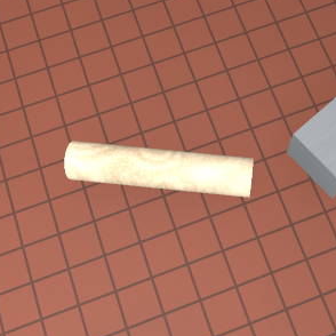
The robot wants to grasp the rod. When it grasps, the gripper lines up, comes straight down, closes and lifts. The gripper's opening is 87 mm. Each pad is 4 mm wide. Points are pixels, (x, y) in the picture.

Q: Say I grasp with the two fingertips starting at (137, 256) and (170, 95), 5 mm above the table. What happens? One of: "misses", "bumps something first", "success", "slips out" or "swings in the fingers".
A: success
